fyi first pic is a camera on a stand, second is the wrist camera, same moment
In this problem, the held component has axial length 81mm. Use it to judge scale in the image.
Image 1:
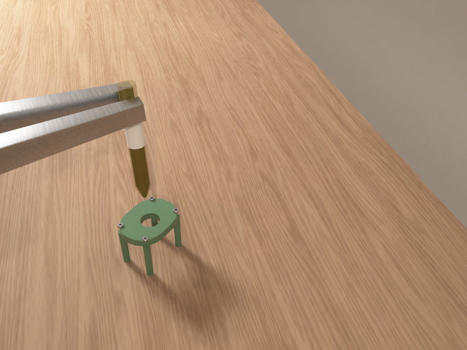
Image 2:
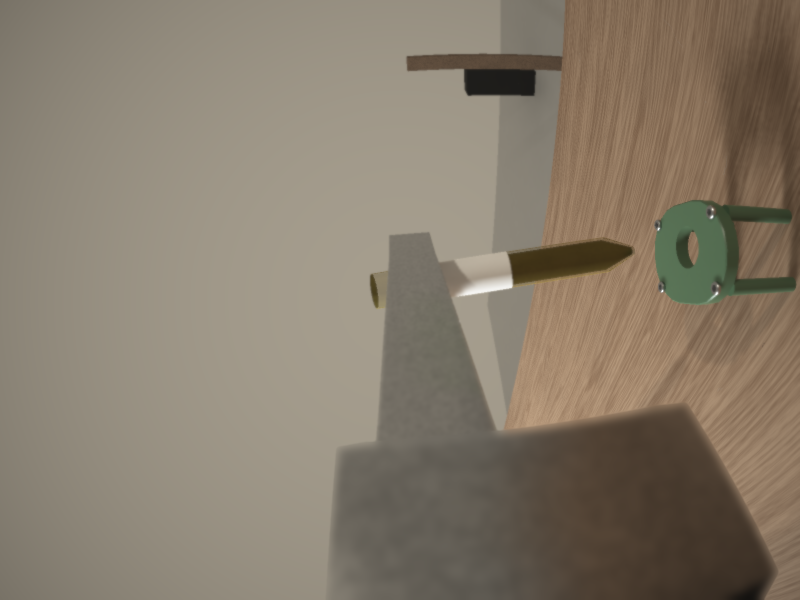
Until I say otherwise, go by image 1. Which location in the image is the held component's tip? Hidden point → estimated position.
(145, 197)

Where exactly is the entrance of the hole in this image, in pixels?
(150, 220)

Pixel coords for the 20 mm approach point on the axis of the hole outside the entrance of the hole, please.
(147, 199)

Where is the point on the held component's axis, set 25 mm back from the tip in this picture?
(139, 166)

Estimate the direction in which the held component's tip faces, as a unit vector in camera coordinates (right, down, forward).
[0.03, 0.84, 0.54]

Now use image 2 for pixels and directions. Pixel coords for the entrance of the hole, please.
(686, 247)

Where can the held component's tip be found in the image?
(633, 250)

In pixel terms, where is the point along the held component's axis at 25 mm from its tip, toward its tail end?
(559, 261)

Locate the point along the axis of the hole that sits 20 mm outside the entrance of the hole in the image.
(637, 248)

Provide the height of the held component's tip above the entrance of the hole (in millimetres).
22.3 mm

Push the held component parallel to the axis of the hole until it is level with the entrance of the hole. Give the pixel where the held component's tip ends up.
(689, 249)

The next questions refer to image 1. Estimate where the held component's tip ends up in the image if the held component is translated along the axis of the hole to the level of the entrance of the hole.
(148, 220)

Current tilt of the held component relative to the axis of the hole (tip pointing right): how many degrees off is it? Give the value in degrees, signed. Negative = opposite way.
1.5

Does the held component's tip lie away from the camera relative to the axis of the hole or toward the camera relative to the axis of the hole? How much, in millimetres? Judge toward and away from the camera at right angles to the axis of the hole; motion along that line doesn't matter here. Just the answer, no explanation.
Toward, 0.4 mm

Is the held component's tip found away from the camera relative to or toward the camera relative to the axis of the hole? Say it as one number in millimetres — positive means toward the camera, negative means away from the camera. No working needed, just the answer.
0.4

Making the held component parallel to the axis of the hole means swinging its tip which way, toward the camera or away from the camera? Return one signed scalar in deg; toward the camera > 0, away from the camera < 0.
-7.4
